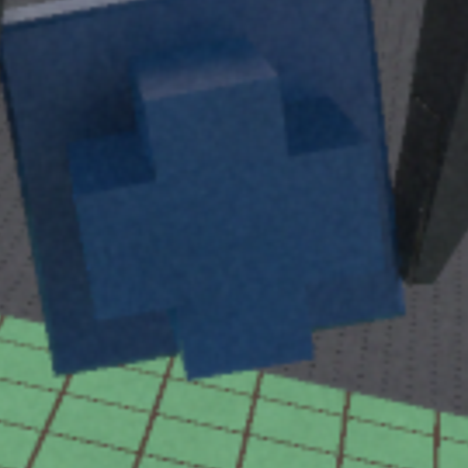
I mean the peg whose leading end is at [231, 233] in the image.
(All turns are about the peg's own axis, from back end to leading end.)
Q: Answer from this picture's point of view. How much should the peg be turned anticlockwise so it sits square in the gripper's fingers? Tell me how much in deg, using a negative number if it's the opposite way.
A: -17.3
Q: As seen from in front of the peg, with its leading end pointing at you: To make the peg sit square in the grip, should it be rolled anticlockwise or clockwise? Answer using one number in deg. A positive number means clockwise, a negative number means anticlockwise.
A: +17.3
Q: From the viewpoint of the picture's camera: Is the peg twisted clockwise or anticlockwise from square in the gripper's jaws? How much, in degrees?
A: Anticlockwise, 17.3°
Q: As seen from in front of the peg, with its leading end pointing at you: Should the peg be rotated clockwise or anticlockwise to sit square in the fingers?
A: Clockwise
